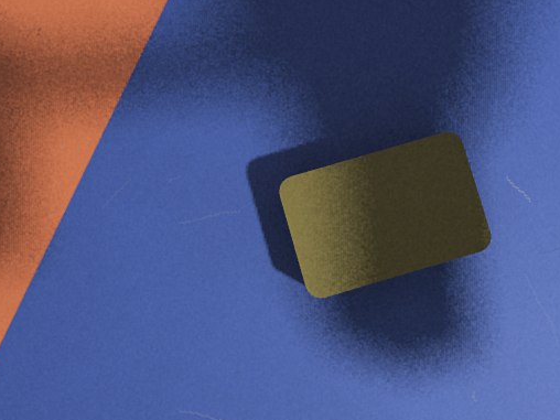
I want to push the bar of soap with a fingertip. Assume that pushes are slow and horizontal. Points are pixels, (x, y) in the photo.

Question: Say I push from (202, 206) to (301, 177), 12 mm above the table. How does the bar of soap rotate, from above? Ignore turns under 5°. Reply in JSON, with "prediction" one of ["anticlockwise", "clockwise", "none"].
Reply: {"prediction": "clockwise"}
